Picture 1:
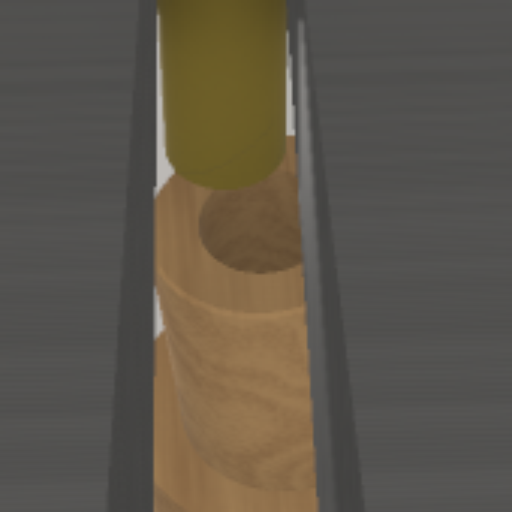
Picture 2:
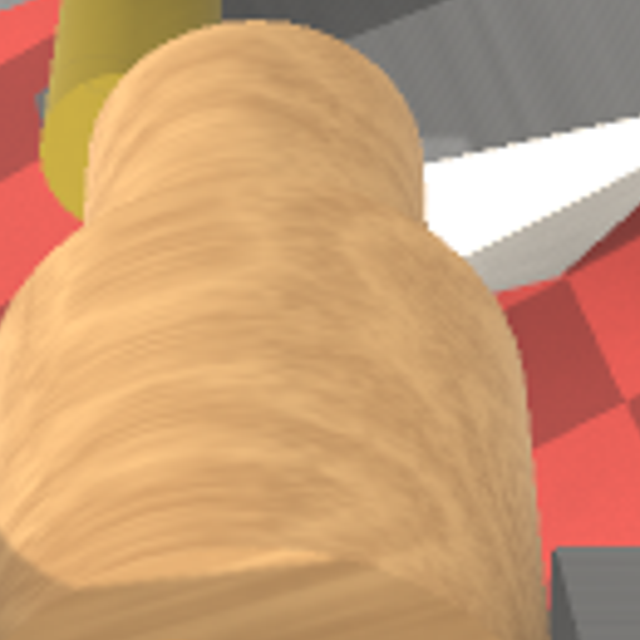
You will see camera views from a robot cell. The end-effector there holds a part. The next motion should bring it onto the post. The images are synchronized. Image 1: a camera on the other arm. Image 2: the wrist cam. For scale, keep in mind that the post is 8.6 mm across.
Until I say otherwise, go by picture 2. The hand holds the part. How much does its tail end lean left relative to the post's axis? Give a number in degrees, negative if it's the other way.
-1

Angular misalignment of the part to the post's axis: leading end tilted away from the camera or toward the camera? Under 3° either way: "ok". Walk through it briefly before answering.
Leading end at [255, 170]
30 mm back along its center line: [253, 532]
If it were straight, that would be at [245, 483]
The difference has a component of 49.5 px away from the camera
At about 20.2 px/mm, that's 49.5 / 20.2 = 2.5 mm
Its tail end leans asin(2.5 / 30) = 5° that way, so its leading end points toward the camera
Answer: Toward

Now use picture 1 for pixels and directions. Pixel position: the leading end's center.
[264, 220]

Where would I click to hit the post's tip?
[225, 144]

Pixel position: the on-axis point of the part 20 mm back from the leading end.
[287, 388]

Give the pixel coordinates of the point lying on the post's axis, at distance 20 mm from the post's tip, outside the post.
[230, 321]

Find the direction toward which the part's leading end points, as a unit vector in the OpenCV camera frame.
[-0.09, -0.70, -0.71]

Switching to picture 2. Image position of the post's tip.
[126, 154]

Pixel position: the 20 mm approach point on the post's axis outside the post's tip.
[107, 349]

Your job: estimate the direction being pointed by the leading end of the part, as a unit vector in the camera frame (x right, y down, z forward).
[0.01, -0.68, 0.73]

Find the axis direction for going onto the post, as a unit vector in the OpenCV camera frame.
[0.02, -0.62, 0.78]

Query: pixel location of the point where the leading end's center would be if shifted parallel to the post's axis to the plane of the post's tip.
[255, 157]

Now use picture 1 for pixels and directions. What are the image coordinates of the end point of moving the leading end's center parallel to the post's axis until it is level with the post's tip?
[264, 205]
